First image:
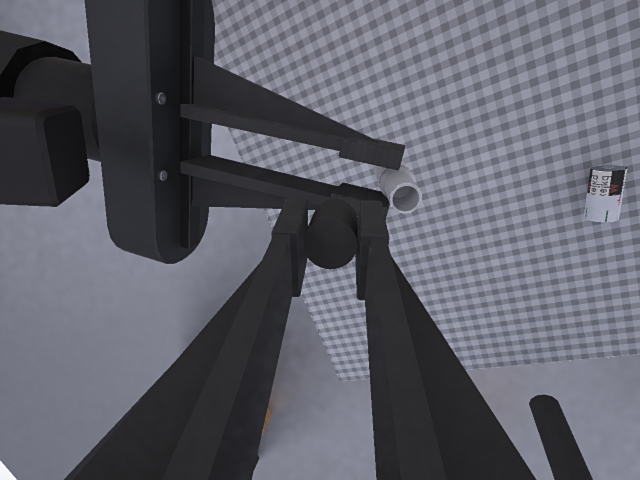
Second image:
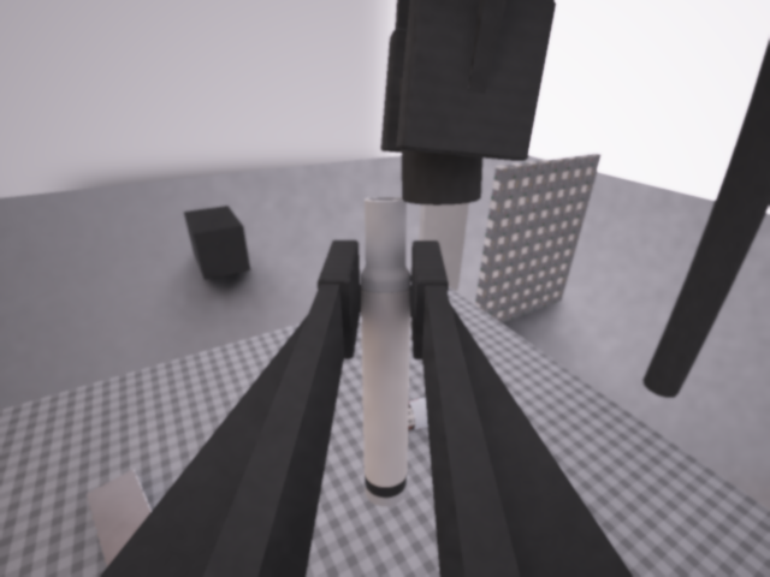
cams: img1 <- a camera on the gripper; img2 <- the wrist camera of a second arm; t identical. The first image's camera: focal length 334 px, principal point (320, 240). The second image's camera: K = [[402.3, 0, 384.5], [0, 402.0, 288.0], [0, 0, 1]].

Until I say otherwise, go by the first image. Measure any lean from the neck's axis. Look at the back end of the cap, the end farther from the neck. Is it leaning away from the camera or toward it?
Toward it
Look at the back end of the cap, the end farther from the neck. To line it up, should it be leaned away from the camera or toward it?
Away
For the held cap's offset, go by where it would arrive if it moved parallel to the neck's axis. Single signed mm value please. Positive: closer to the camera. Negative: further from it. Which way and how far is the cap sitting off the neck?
-2.1
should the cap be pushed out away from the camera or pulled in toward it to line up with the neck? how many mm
pulled in toward the camera, 2.1 mm
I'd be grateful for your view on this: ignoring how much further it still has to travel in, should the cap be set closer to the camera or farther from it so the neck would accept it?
closer
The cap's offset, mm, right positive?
-28.4 mm
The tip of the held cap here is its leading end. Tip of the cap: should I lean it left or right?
Left.
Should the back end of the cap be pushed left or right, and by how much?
Right, 2°
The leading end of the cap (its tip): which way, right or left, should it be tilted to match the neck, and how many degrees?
Left, 2°
